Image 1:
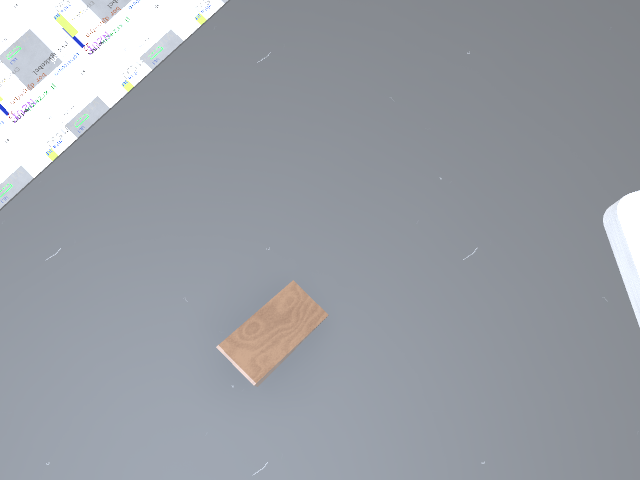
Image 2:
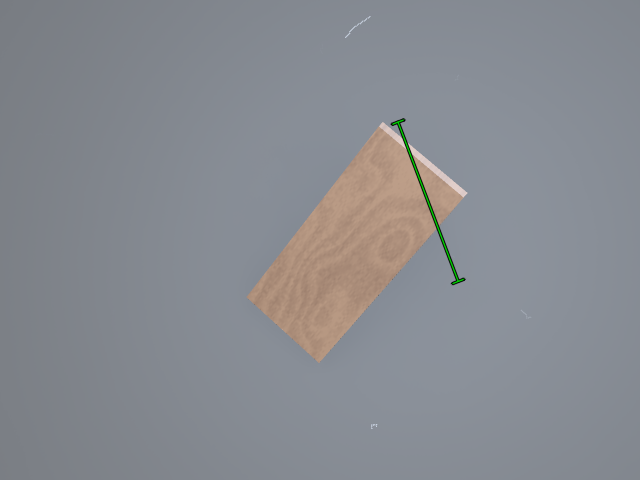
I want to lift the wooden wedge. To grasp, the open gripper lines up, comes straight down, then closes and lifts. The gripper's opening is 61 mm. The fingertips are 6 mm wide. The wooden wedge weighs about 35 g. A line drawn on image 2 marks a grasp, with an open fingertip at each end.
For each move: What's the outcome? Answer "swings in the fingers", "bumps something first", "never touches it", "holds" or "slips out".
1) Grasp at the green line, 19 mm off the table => slips out
